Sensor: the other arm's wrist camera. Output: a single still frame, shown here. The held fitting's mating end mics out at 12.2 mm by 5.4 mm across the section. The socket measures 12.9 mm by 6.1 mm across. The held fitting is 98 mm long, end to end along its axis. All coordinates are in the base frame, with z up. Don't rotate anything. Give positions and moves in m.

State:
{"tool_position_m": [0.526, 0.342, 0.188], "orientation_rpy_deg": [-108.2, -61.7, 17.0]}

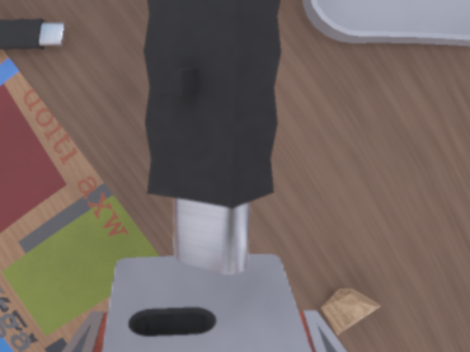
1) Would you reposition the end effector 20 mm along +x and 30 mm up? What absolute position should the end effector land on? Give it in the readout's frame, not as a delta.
[0.546, 0.342, 0.218]
